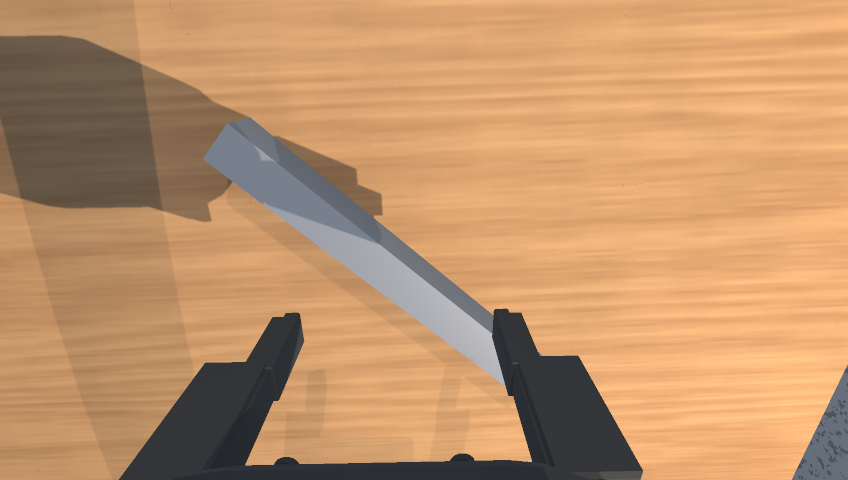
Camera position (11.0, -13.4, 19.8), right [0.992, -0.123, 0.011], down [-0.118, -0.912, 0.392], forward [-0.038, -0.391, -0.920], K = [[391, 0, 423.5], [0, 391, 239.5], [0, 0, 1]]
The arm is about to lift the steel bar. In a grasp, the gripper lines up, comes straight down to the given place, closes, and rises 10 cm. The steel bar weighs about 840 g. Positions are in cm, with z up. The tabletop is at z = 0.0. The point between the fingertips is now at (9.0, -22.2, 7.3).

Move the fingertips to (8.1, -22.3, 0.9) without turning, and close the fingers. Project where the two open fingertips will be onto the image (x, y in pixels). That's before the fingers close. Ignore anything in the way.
(319, 260) and (455, 257)

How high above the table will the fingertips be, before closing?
0.9 cm

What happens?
It swings in the fingers, since they grip too far from its center of mass.

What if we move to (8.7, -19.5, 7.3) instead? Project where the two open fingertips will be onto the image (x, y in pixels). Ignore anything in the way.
(276, 266) and (480, 262)

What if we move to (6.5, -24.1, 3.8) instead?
(281, 322) and (430, 319)

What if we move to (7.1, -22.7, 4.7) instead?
(278, 306) and (440, 303)

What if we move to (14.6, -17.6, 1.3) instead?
(429, 158) and (583, 155)
